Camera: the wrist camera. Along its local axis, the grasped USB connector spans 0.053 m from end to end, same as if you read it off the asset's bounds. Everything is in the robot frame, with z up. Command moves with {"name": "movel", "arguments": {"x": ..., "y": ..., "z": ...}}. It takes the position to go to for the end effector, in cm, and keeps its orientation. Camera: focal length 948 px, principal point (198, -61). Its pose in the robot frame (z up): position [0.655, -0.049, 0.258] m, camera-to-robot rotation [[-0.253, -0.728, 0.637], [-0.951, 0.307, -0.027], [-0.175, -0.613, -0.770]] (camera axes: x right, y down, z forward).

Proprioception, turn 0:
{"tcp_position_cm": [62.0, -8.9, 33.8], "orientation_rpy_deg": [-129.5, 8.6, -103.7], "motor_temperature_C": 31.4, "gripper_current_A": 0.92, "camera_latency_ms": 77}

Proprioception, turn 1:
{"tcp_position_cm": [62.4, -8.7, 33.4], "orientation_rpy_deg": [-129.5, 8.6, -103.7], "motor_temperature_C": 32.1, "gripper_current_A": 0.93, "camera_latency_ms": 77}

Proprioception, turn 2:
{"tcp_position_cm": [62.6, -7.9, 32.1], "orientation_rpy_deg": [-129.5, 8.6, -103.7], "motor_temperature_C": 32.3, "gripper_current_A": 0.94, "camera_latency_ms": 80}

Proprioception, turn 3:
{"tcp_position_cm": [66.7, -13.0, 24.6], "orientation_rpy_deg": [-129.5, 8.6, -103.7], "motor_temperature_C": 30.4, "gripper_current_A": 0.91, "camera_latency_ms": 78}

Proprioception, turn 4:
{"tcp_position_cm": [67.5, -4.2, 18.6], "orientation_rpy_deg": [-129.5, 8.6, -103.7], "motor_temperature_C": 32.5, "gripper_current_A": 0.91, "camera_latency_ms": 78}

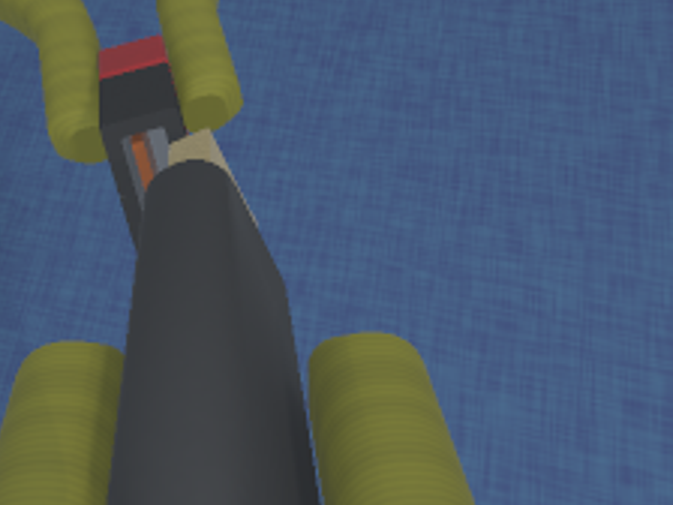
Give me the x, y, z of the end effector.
[67.5, -4.2, 18.6]
